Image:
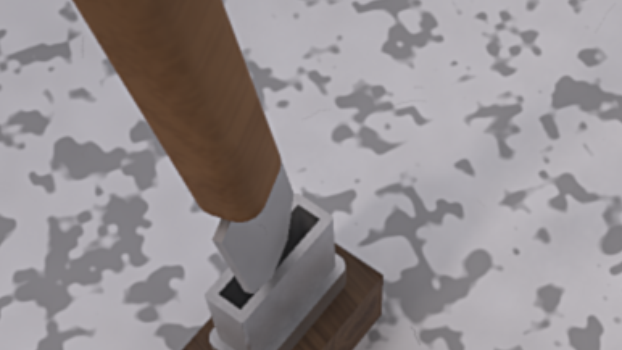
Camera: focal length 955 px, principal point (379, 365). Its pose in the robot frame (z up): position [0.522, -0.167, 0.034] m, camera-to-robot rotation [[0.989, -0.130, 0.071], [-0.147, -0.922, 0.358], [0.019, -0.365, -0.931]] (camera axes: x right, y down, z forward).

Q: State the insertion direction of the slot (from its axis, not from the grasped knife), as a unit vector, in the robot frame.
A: [0.00, 0.00, -1.00]
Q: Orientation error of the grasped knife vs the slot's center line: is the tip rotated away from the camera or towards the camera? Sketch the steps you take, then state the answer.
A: If it were straight, the grasped knife would be seen about 28° from end-on
It's seen about 24° from end-on
Its rear end leans 28 - 24 = 4° towards the camera, so its tip points away from the camera
Answer: Away
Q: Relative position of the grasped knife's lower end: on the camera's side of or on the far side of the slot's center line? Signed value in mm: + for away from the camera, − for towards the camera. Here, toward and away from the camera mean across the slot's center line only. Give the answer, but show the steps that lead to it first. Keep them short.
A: Tip at (277, 258), slot at (270, 256)
Gap along the axis ≈ 1.6 mm
Pushed straight in, it lands at (278, 262)
Its miss has a component of 7.6 px towards the camera
Scale that way ≈ 4.7 px/mm
Offset = 7.6 / 4.7 = 1.6 mm
Answer: -1.6
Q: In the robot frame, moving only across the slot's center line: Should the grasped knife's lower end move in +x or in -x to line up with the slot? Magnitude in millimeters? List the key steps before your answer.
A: Move right ≈ -1.3 mm, along [1.00, 0.05, 0.00]
Move away from the camera ≈ 1.6 mm, along [-0.05, 1.00, 0.00]
x: -1.3 × 1.0 + 1.6 × -0.05 = -1.4 mm
Answer: 1.4 mm -x
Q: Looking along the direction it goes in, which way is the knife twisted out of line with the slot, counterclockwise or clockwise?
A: It's twisted 16° counterclockwise out of line.
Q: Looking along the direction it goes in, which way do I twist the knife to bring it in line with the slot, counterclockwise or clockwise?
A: Twist it 16° clockwise.
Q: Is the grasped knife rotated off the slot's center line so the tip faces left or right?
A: Right
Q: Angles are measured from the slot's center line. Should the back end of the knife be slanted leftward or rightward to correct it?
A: It should be slanted rightward.
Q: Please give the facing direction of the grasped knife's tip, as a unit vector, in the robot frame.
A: [0.11, 0.09, -0.99]
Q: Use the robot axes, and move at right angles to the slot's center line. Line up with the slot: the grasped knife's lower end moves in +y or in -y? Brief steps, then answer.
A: Move right ≈ -1.3 mm, along [1.00, 0.05, 0.00]
Move away from the camera ≈ 1.6 mm, along [-0.05, 1.00, 0.00]
y: -1.3 × 0.05 + 1.6 × 1.0 = 1.5 mm
Answer: +y
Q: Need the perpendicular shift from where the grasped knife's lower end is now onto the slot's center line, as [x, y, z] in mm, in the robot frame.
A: [-1.4, 1.6, 0.0]
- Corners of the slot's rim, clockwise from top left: (298, 204), (320, 219), (240, 310), (217, 294)
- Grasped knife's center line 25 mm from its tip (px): (249, 201)
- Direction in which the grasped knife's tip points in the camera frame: [0.08, 0.26, 0.96]
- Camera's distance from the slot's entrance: 18.3 cm
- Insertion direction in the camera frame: [-0.02, 0.36, 0.93]
